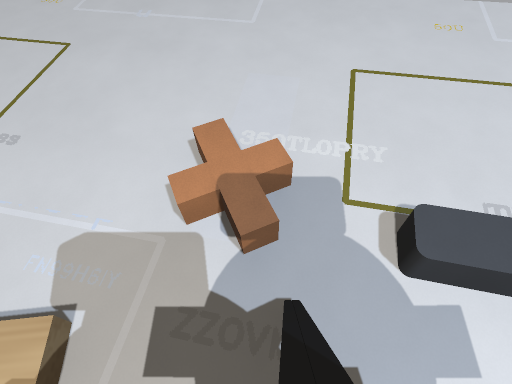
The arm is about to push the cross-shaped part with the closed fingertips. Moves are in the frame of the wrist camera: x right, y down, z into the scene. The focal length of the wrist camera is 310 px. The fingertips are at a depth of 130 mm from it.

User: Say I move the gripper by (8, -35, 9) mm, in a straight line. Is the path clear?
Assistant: Yes.

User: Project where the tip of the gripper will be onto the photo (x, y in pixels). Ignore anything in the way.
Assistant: (306, 218)
